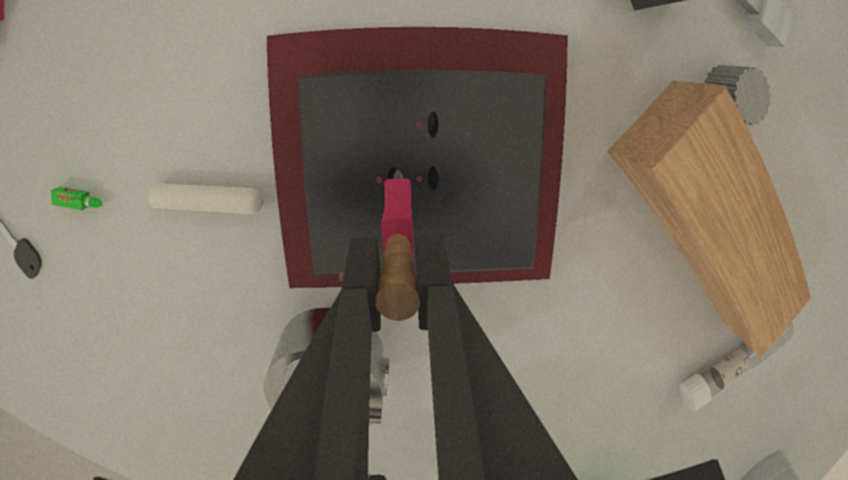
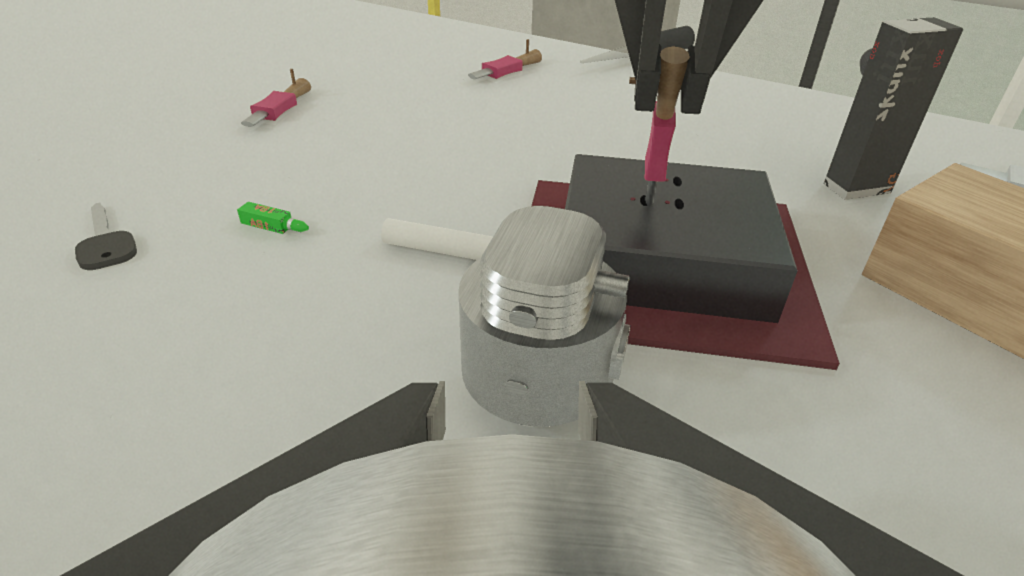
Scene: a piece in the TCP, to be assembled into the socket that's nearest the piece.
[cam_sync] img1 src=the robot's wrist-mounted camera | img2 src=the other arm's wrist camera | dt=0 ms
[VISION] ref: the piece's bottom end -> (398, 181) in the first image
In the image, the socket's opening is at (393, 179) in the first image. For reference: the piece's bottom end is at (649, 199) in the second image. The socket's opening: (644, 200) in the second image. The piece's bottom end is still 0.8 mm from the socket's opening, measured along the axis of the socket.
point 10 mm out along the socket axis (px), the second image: (648, 178)

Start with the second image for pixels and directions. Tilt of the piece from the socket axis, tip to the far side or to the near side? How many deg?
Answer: 11° to the far side

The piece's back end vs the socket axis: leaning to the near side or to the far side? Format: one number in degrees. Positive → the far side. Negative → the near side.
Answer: -11
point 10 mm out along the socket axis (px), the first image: (393, 186)
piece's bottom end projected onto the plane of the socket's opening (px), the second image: (649, 201)

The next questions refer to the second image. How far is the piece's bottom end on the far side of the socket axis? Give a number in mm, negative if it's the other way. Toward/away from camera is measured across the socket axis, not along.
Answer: -0.2
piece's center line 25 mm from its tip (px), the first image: (398, 217)
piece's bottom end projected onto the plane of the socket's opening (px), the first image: (398, 180)

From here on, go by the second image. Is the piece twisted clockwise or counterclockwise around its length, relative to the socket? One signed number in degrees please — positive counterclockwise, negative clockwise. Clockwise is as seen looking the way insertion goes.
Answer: +1
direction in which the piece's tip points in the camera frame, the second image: [0.03, 0.66, 0.75]
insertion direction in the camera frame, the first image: [-0.07, -0.37, 0.93]
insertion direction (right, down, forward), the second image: [-0.02, 0.78, 0.62]

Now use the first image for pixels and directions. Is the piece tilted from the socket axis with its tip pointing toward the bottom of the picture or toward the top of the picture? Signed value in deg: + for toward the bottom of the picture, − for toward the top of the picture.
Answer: -11

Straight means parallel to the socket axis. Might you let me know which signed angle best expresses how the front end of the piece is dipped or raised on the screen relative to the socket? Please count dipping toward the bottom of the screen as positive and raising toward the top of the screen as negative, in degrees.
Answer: -11°

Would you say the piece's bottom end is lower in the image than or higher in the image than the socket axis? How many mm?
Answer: 0.3 mm lower

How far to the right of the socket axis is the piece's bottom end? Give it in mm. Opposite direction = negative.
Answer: +1.8

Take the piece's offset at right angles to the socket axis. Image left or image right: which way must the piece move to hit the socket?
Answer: Image left
